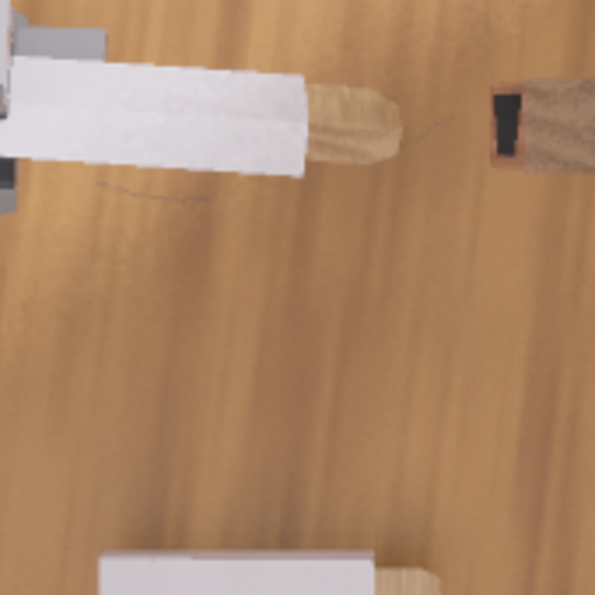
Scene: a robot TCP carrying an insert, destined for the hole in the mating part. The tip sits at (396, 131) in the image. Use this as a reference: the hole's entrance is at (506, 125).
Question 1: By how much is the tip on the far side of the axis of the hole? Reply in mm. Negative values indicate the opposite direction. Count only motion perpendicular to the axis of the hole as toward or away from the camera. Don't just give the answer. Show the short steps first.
Tip at (396, 131), hole at (506, 125)
Gap along the axis ≈ 9.7 mm
Pushed straight in, it lands at (491, 131)
Its miss has a component of 15.0 px away from the camera
Scale that way ≈ 2.55 px/mm
Offset = 15.0 / 2.55 = 5.9 mm
Answer: 5.9
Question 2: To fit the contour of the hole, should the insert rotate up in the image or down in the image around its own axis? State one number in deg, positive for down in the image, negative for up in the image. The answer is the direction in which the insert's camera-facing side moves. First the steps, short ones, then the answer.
Across its tip, its midline runs from (394, 146) to (398, 116)
Matched to the hole, that would run from (395, 147) to (398, 114)
So it's rolled about 24° down in the image
Answer: -24
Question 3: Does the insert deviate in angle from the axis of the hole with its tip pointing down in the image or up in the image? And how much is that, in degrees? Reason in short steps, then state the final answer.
Tip at (396, 131)
30 mm back along its center line: (101, 111)
If it were straight, that would be at (100, 129)
The difference has a component of 18.1 px up in the image
At about 9.94 px/mm, that's 18.1 / 9.94 = 1.8 mm
Its back end leans asin(1.8 / 30) = 3° that way, so its tip points down in the image
Answer: down, 3 degrees
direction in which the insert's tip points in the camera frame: [1.00, 0.07, 0.01]
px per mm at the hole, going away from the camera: 2.7
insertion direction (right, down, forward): [1.00, 0.00, 0.05]
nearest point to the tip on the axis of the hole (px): (408, 124)
